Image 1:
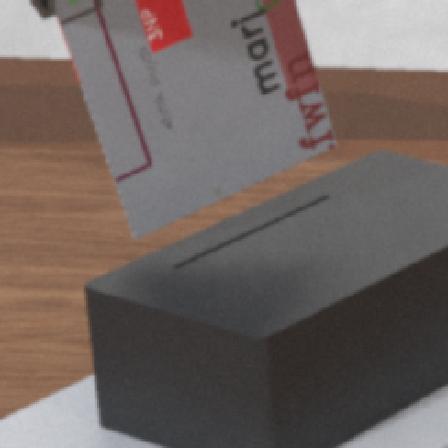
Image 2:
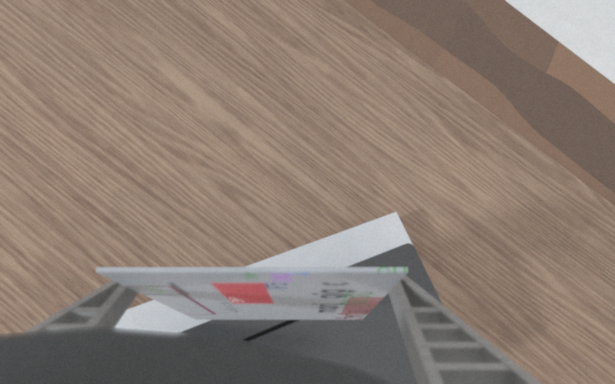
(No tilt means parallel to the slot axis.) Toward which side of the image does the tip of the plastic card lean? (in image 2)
Right
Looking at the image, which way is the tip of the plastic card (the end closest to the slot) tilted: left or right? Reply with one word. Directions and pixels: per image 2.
right
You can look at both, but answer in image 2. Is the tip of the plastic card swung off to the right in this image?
Yes.
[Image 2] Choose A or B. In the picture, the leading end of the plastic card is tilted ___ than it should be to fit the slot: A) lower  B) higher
B
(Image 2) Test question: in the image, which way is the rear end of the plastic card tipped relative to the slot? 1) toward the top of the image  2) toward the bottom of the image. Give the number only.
2
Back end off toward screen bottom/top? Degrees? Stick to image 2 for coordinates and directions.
Toward screen bottom, 5.0°
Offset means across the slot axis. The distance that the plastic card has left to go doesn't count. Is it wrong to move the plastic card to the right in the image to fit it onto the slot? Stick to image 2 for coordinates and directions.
No
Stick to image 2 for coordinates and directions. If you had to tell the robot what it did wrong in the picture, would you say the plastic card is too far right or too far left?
I'd say it's too far left.
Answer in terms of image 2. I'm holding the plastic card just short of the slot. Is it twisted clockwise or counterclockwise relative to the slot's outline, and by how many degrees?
Clockwise, 23.6 degrees.
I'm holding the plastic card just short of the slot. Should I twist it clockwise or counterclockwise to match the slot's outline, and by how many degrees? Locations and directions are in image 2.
Counterclockwise, 23.6 degrees.
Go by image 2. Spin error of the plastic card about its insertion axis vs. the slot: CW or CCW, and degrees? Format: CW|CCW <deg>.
CW 23.6
